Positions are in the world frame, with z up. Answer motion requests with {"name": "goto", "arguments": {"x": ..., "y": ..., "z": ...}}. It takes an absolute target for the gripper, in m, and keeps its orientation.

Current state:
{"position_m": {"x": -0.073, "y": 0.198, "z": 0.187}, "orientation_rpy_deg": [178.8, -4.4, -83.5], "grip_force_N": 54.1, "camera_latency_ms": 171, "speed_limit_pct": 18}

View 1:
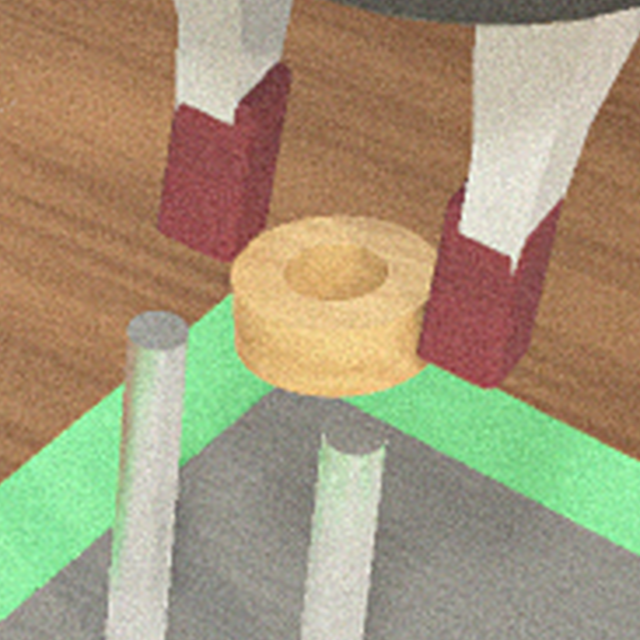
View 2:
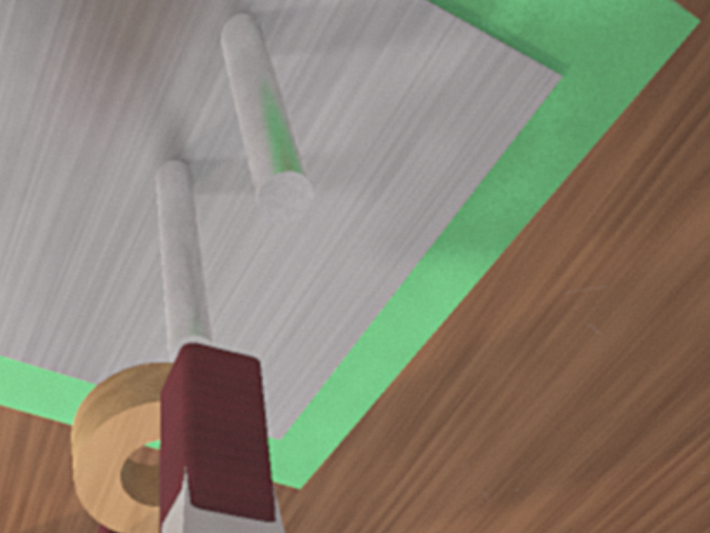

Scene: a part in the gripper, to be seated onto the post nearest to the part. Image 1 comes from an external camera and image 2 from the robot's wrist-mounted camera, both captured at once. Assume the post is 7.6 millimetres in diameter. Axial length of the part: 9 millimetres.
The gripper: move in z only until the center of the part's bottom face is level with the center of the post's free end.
{"name": "goto", "arguments": {"x": -0.073, "y": 0.198, "z": 0.167}}
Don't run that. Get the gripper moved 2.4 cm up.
{"name": "goto", "arguments": {"x": -0.073, "y": 0.198, "z": 0.211}}
